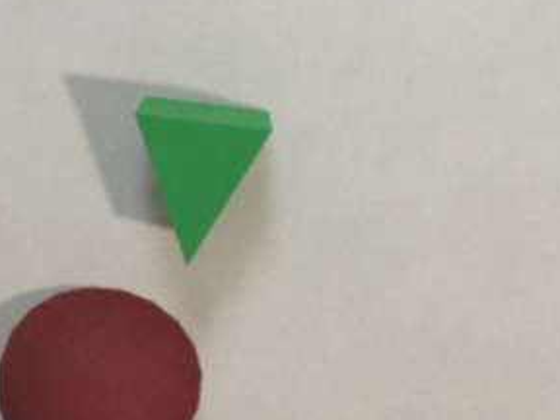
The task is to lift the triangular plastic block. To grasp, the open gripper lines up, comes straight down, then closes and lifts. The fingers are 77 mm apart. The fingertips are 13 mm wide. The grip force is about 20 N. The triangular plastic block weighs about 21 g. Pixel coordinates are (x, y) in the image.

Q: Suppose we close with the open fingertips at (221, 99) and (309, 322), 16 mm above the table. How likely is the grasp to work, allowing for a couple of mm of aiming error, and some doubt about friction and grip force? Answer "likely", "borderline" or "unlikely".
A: borderline
